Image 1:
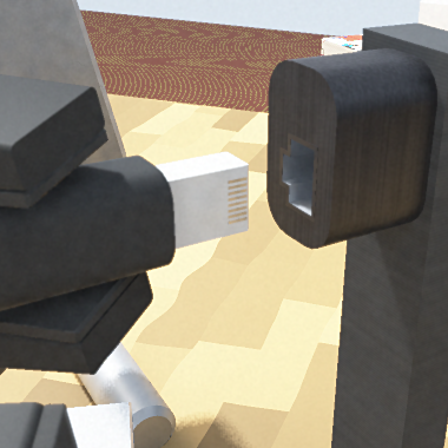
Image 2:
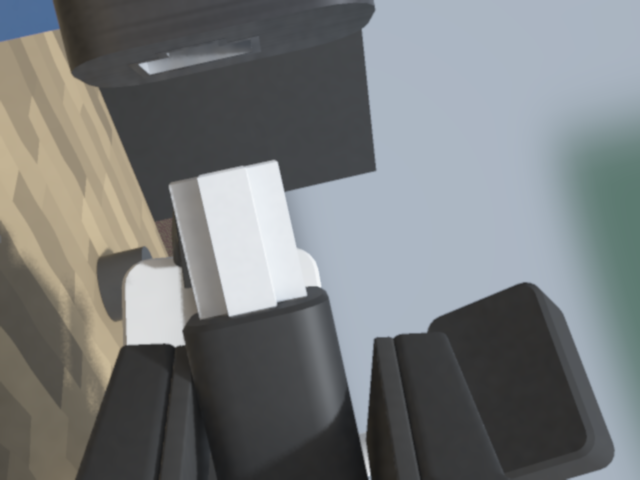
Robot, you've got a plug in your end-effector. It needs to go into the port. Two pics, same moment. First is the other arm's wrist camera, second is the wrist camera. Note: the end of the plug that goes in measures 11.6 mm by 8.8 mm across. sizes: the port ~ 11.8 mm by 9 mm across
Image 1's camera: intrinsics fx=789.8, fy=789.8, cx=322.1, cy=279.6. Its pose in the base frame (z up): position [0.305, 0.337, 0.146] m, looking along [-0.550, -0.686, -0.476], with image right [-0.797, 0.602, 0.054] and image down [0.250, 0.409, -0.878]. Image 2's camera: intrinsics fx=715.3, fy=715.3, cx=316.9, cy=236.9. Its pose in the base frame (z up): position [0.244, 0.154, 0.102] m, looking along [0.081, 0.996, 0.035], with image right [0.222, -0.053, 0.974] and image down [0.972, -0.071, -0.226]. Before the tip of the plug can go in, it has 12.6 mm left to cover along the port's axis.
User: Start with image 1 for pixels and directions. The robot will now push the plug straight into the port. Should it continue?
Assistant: Yes. It's lined up and straight, so guide it straight in.
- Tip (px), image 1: (238, 191)
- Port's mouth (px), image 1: (301, 177)
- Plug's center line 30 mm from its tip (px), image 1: (60, 231)
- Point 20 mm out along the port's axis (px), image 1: (199, 199)
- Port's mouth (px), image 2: (198, 57)
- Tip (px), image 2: (225, 172)
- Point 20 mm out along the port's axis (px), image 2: (240, 237)
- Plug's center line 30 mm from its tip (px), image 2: (284, 433)
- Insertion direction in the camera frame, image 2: [-0.22, -0.97, -0.08]
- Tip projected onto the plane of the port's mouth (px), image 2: (197, 57)
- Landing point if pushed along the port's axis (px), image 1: (301, 177)
